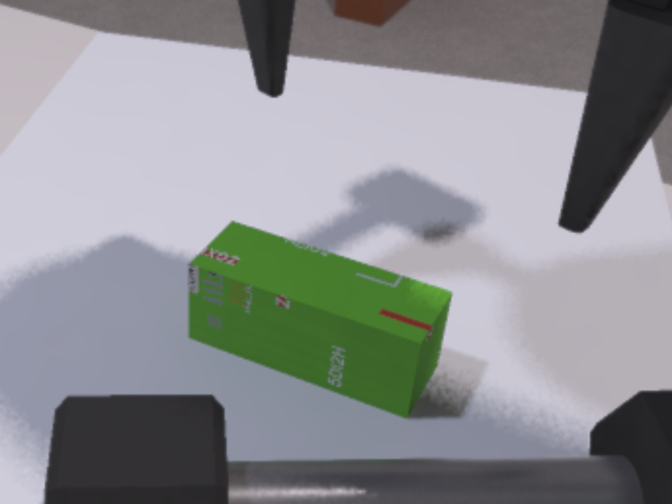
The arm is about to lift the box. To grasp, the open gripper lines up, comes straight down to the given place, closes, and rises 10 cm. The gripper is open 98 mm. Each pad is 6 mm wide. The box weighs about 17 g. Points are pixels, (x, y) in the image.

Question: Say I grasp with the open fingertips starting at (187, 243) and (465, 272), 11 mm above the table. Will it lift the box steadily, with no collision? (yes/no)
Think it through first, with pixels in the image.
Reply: Way in: clear.
Between the pads: nothing. They close 9 mm to the side of it.
Answer: no
